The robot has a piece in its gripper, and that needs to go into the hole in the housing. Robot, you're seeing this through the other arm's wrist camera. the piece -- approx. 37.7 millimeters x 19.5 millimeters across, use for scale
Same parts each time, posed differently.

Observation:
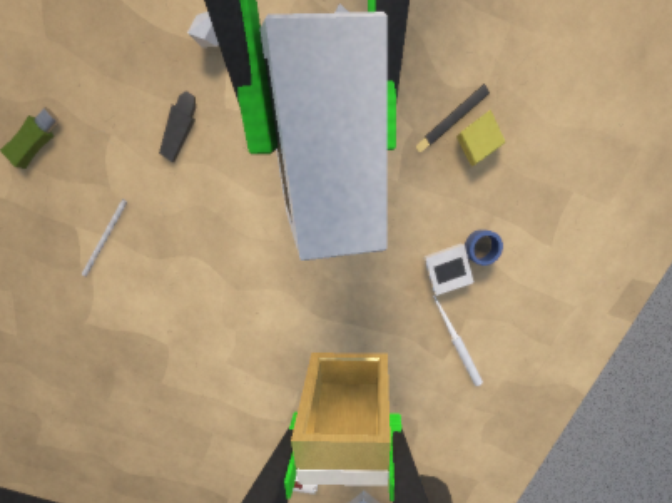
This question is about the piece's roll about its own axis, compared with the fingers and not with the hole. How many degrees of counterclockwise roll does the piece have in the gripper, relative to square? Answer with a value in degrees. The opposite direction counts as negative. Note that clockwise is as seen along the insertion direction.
15
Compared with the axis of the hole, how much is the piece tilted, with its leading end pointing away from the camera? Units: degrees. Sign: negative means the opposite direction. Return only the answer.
0
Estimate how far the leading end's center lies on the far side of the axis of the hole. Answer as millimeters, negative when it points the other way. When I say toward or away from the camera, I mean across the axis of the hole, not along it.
-8

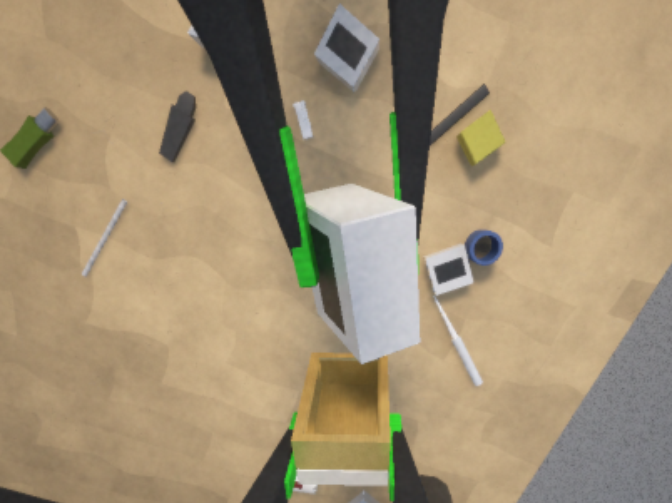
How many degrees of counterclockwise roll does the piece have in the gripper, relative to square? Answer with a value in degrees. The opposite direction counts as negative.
27
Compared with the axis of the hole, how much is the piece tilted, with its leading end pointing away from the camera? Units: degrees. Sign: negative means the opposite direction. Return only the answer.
-1
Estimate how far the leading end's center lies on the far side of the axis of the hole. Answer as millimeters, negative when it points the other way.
-1

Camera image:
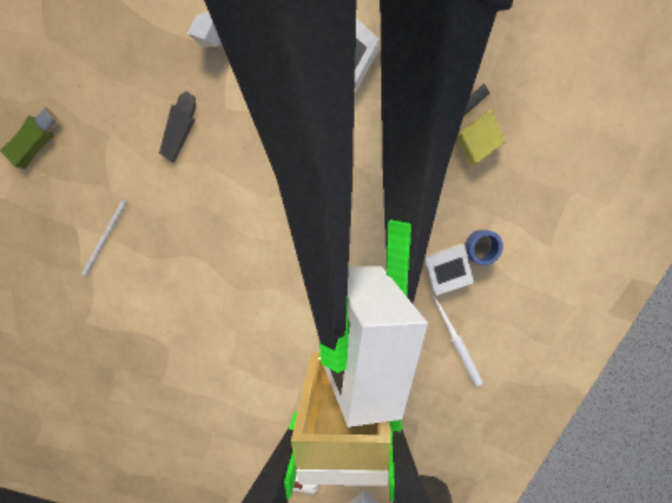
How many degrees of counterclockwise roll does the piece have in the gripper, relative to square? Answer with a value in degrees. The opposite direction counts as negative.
-28
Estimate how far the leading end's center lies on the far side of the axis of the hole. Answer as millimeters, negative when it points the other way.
-1

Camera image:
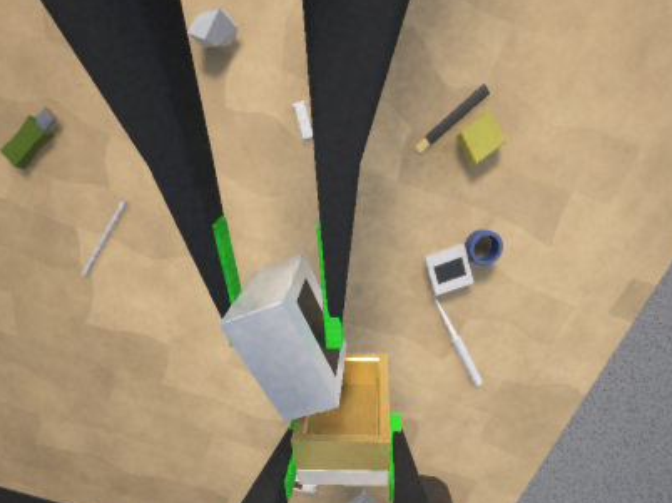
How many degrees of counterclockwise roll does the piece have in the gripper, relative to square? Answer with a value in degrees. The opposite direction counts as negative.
0
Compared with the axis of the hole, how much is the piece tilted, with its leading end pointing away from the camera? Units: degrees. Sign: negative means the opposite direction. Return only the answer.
-5
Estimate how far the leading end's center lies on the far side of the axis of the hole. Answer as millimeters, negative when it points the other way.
0
